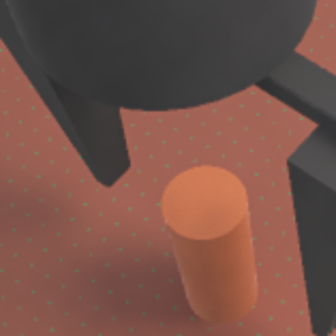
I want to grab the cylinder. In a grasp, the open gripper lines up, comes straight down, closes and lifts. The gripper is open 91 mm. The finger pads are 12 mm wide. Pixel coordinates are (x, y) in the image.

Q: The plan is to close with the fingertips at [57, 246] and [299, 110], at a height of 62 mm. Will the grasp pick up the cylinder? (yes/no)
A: no
